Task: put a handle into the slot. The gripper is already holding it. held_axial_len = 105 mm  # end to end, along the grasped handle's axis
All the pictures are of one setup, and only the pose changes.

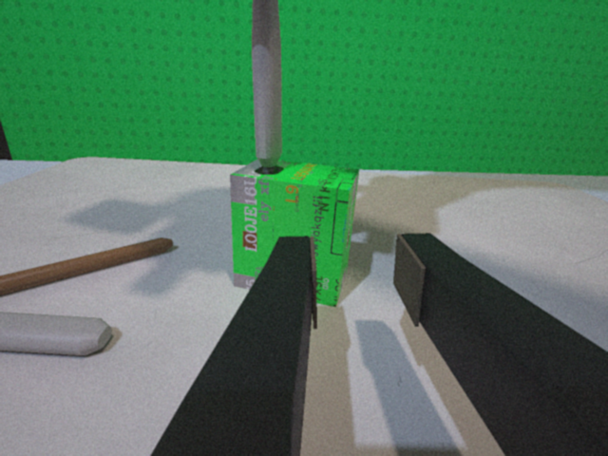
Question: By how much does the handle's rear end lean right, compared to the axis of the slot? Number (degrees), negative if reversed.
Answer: -2
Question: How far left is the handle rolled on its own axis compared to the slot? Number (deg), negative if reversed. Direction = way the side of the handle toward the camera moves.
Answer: 2
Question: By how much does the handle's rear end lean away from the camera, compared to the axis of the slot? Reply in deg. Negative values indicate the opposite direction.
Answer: -2
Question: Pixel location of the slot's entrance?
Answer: (269, 169)
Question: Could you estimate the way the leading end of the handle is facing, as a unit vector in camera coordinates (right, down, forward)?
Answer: [-0.02, 0.89, 0.45]

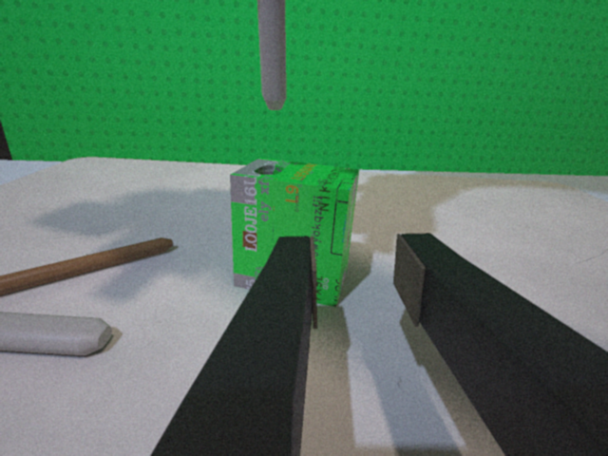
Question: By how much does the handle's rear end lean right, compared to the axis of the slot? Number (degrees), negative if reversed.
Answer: -3
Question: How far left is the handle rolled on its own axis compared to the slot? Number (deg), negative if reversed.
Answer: -28
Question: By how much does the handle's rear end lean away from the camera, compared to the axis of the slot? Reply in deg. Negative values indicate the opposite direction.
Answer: -11
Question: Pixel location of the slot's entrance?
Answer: (269, 169)
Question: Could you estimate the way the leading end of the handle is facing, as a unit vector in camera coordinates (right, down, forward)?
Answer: [-0.02, 0.81, 0.58]

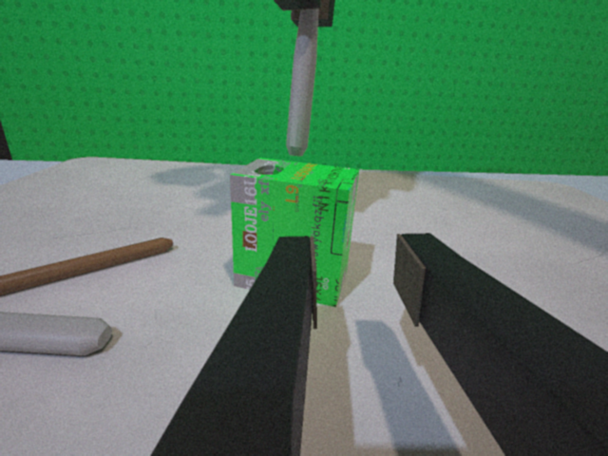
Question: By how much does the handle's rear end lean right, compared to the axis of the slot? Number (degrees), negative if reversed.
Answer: 3
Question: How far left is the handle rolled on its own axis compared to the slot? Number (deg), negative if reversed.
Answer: 4
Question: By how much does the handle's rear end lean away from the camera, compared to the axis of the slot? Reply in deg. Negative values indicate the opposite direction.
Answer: 8
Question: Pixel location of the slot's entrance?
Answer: (269, 169)
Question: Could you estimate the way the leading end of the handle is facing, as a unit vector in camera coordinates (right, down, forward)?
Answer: [-0.10, 0.96, 0.27]

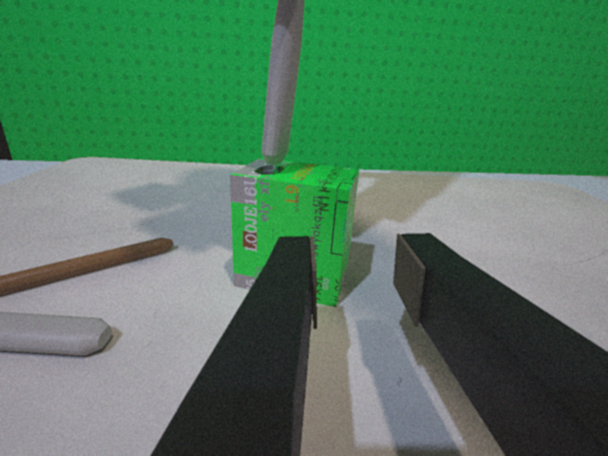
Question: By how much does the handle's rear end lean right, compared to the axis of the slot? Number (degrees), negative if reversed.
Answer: 5
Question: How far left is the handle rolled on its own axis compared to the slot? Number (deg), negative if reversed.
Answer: 2
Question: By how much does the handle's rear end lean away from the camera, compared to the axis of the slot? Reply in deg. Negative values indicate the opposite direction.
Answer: -3
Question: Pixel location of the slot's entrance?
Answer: (269, 169)
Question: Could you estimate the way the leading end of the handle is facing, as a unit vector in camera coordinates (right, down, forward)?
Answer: [-0.15, 0.89, 0.44]

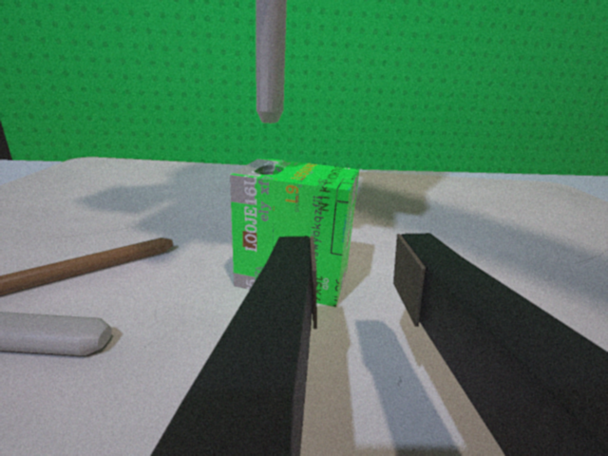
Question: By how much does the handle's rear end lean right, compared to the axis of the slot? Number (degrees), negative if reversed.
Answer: 0
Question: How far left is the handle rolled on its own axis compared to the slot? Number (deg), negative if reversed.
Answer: 0
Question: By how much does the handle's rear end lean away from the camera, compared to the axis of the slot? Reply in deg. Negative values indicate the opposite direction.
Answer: 0
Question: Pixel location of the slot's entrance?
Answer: (269, 169)
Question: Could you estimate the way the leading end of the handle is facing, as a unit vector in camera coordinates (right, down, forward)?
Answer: [-0.06, 0.91, 0.41]

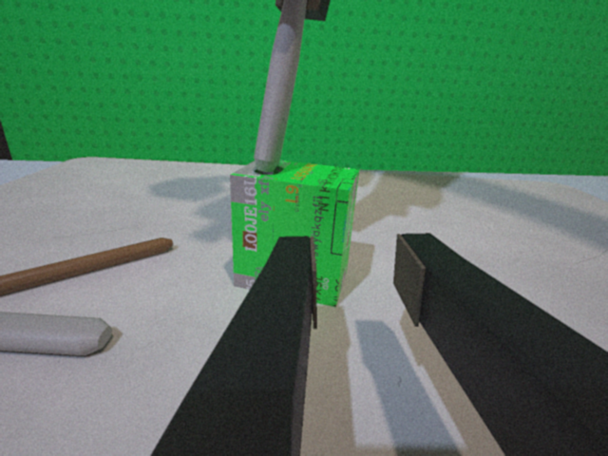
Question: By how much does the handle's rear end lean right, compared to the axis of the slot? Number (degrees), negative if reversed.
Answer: 10
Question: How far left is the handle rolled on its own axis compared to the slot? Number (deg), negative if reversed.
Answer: 0
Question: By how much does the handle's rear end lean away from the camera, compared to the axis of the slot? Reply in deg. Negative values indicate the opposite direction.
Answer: 9
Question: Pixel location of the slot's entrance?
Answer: (269, 169)
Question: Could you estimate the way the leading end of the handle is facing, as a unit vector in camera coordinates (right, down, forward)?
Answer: [-0.21, 0.95, 0.25]

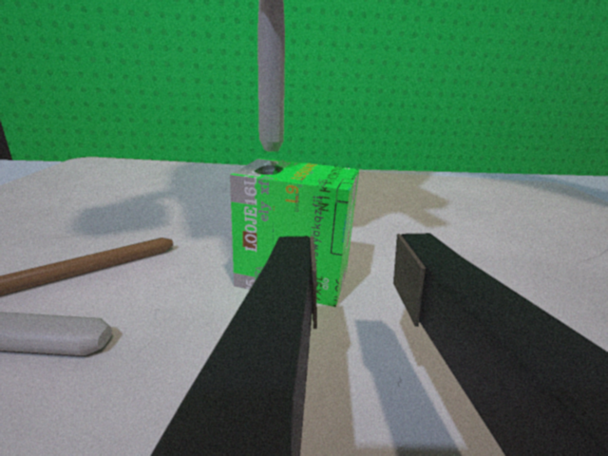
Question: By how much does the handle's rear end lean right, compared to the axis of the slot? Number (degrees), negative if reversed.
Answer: -1
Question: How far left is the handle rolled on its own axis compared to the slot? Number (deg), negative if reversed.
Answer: -36
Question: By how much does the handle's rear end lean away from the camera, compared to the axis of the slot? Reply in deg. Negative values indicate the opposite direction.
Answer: 2
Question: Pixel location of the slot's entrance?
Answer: (269, 169)
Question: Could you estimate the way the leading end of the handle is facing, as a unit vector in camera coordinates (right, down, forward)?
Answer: [-0.04, 0.92, 0.39]

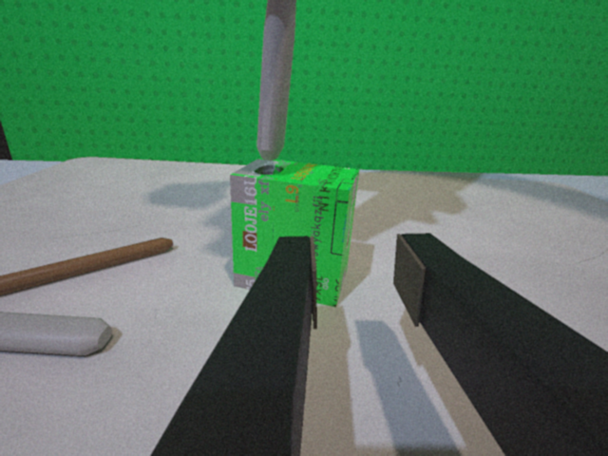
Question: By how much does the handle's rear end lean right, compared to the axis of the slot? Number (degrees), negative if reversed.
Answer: 4
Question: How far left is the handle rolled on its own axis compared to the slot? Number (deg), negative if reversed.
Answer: 0
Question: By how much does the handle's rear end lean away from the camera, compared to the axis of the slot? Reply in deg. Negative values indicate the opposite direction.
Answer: -3
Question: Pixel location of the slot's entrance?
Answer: (269, 169)
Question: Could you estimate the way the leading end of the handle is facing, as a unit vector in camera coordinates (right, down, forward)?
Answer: [-0.12, 0.89, 0.45]
